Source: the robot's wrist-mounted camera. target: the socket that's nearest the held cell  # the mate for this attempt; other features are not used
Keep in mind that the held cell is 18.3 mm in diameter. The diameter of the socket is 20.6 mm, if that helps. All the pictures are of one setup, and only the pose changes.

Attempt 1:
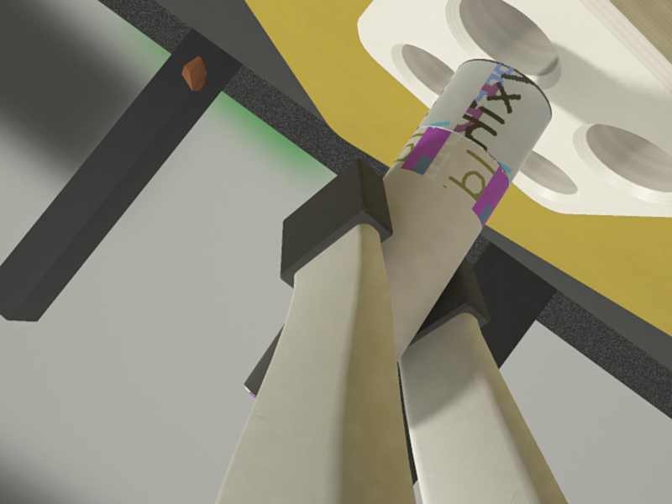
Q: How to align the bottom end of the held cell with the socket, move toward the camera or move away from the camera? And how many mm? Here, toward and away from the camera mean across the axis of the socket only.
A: 2.5 mm away
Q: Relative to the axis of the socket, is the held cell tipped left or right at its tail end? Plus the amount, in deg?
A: 4° right
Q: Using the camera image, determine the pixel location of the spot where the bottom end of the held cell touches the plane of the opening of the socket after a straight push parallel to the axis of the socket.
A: (531, 57)

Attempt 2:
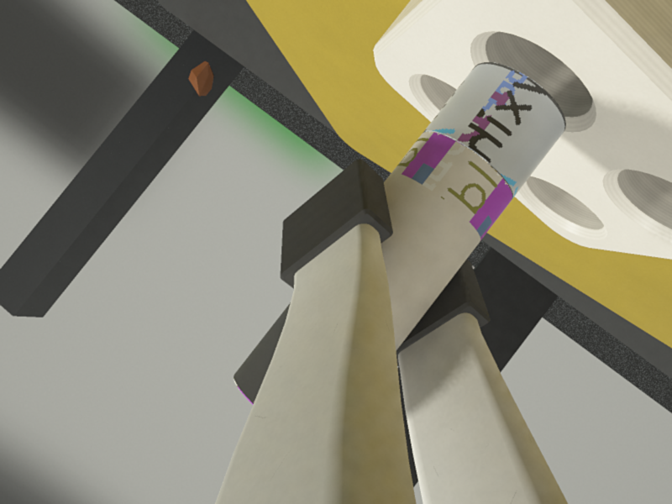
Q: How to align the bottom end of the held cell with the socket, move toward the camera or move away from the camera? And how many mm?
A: 0.0 mm
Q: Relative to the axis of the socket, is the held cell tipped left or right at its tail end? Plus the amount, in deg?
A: 0°
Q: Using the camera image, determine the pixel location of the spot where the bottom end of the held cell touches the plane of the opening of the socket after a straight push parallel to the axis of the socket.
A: (530, 84)

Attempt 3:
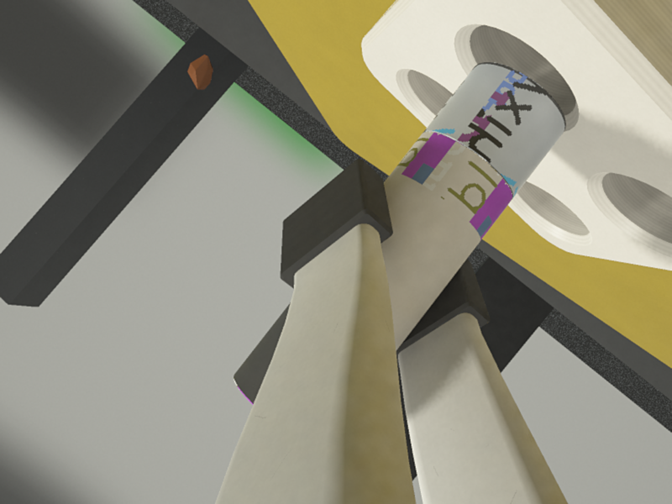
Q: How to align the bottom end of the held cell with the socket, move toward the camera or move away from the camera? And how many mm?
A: 2.9 mm toward
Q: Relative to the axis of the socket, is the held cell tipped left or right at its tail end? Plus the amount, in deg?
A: 2° right
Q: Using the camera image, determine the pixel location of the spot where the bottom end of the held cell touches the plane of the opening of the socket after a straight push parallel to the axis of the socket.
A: (520, 96)

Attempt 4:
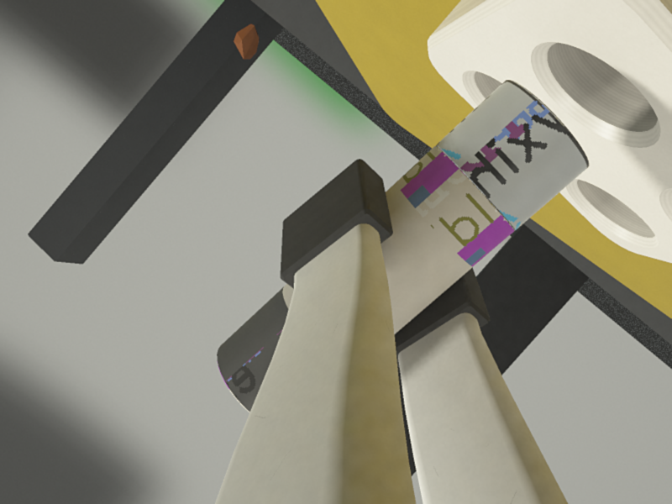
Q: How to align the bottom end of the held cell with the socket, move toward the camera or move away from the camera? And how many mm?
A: 4.9 mm away
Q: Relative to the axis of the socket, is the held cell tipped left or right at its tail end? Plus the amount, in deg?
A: 7° left
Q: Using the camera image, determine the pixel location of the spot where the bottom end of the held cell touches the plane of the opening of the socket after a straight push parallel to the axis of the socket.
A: (588, 76)

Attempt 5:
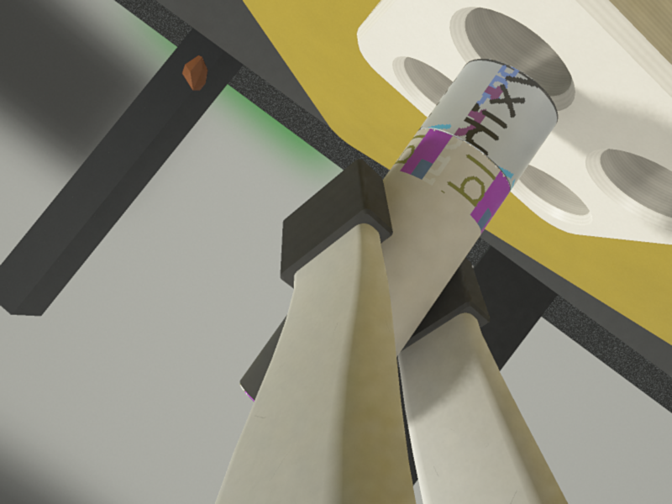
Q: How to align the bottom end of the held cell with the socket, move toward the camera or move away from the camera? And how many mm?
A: 3.2 mm toward
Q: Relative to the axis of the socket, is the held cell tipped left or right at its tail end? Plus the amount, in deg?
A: 3° right
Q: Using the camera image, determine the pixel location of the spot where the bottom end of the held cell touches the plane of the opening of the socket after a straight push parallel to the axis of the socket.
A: (520, 81)

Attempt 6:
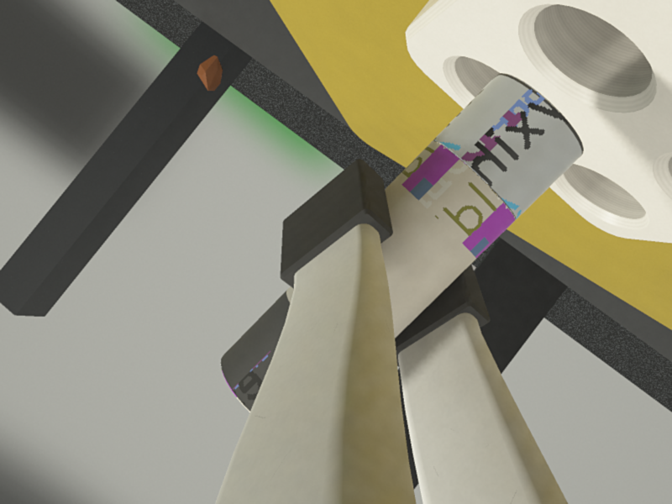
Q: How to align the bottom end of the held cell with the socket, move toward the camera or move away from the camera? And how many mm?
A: 0.2 mm away
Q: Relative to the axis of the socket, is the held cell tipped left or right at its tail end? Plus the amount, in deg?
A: 8° left
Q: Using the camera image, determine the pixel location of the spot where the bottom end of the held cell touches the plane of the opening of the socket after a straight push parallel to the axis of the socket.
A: (581, 59)

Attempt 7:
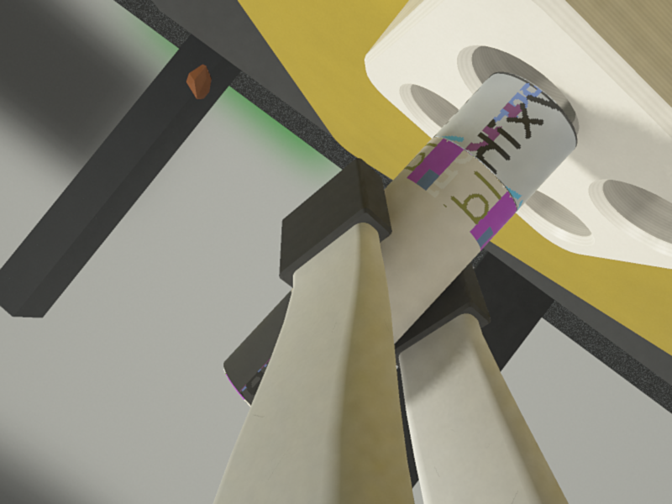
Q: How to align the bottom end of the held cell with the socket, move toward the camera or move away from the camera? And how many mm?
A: 2.6 mm away
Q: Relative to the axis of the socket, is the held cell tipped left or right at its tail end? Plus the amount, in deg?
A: 5° left
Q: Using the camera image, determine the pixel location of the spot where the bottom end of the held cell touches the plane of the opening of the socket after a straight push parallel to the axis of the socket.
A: (538, 104)

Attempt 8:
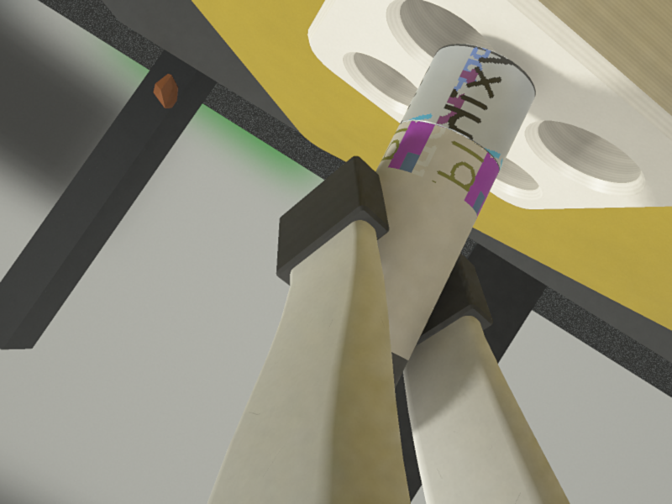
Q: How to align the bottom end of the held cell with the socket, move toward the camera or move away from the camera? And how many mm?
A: 5.1 mm away
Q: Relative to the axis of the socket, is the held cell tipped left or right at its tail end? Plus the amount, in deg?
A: 7° right
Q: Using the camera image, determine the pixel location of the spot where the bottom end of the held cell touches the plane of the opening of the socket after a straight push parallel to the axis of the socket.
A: (492, 63)
